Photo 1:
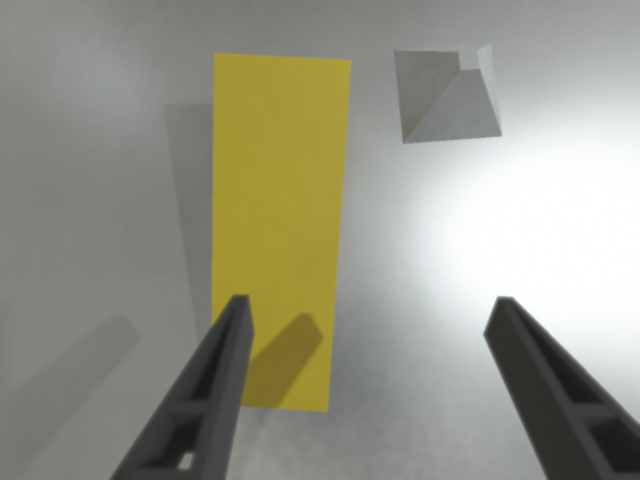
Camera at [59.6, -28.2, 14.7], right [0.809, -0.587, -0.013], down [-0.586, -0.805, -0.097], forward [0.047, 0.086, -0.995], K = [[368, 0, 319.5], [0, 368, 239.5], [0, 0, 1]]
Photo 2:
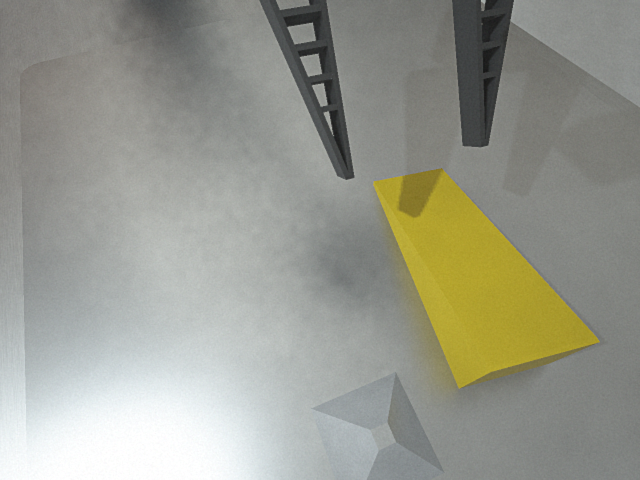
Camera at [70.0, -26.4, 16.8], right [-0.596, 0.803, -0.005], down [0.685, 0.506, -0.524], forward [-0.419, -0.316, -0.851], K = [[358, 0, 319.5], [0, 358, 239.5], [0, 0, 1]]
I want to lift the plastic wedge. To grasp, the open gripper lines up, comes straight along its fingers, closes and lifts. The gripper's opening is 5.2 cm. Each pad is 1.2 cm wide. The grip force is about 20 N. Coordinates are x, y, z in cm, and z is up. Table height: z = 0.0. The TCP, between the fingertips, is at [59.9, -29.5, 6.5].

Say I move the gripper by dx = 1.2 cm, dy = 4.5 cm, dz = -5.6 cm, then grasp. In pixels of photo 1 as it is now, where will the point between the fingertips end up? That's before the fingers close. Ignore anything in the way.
[306, 183]

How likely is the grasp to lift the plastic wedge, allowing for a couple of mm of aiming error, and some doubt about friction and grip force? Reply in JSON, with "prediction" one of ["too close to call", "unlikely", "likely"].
{"prediction": "unlikely"}

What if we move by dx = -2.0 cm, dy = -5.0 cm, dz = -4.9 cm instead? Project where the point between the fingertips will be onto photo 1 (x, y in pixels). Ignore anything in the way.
[391, 455]

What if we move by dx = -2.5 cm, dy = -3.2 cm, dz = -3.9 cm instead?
[352, 432]
